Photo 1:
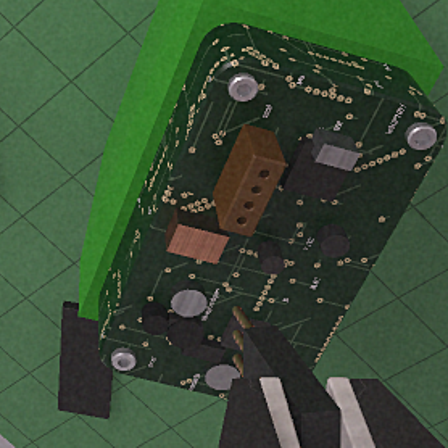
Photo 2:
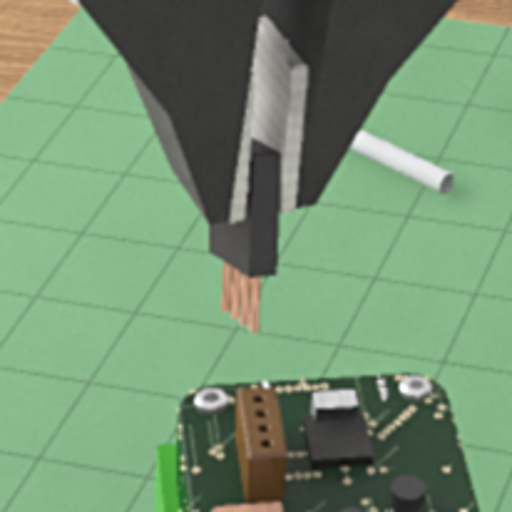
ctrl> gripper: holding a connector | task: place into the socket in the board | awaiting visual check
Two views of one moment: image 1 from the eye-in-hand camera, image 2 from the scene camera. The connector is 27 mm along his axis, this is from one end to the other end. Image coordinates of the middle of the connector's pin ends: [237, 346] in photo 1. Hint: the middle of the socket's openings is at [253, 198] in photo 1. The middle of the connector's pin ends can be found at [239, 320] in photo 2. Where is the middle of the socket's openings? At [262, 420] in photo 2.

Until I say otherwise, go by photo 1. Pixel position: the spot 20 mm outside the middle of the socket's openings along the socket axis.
[279, 287]
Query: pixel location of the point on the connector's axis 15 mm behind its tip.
[278, 411]
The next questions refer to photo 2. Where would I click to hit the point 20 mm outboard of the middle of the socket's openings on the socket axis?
[267, 321]
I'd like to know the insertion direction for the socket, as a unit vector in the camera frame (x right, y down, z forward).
[-0.15, 0.83, 0.54]
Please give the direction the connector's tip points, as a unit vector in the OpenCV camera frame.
[-0.08, 0.98, 0.20]
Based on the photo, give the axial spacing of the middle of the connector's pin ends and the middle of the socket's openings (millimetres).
26.0 mm
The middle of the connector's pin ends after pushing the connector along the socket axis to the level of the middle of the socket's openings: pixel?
[233, 452]
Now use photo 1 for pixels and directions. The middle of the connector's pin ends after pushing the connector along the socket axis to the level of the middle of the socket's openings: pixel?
[211, 221]
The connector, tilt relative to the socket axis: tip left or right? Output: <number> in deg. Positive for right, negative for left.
-13
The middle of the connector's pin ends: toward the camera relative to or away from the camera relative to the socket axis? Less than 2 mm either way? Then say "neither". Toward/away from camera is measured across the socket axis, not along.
away
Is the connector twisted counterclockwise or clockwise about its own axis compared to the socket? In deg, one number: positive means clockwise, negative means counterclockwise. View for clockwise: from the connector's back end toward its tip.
-16
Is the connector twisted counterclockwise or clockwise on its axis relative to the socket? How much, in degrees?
counterclockwise, 16°
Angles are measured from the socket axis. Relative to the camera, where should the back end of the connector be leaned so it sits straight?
Away from the camera
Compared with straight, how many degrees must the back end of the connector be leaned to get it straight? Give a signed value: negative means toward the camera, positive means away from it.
+18°
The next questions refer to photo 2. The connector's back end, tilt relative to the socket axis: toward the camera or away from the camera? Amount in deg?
away, 22°
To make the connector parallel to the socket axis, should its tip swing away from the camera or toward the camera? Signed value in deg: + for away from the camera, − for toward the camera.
22
